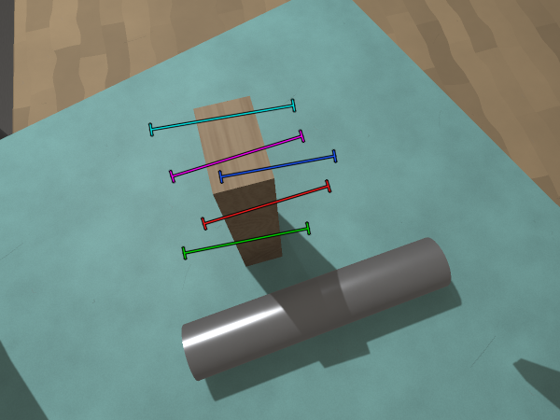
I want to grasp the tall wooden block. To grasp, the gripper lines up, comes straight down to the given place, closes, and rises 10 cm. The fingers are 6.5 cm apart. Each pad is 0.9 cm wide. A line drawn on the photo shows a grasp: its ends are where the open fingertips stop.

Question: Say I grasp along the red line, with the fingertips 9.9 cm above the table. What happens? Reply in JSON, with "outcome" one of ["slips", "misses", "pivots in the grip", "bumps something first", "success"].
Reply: {"outcome": "success"}
